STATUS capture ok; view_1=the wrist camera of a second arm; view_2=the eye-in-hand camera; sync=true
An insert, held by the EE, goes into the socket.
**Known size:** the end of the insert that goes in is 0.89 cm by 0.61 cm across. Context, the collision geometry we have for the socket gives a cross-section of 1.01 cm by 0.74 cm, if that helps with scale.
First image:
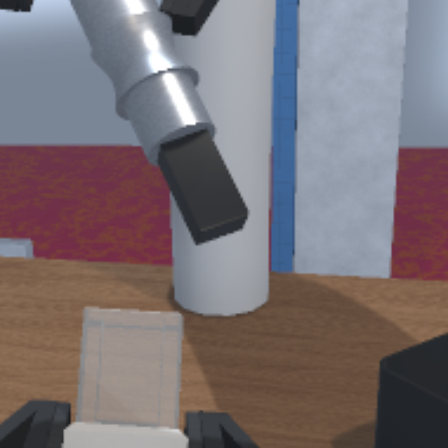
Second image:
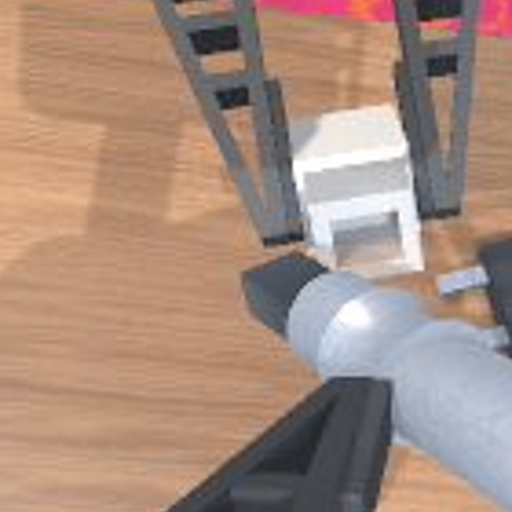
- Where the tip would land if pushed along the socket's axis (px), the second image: (270, 243)
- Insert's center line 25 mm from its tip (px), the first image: (165, 110)
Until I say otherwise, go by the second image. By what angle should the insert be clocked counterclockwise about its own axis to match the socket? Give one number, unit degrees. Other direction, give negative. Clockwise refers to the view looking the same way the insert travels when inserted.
-4
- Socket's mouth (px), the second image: (367, 239)
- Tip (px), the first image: (222, 230)
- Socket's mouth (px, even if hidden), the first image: (133, 319)
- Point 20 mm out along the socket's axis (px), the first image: (140, 208)
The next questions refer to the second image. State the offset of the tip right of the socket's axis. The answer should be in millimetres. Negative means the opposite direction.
-14
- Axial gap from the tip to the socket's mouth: 16 mm
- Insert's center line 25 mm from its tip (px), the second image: (363, 339)
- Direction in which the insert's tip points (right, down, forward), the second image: [-0.54, -0.25, 0.80]
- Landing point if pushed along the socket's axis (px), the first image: (219, 322)
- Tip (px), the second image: (271, 281)
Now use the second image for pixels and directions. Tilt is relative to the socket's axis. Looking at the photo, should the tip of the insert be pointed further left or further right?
It should be pointed further right.
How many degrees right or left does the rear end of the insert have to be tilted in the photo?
25° left.
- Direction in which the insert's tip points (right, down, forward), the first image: [0.35, 0.88, -0.33]
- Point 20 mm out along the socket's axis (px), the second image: (378, 286)
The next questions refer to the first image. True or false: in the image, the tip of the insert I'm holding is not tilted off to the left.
True
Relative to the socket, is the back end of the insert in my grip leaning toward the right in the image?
No
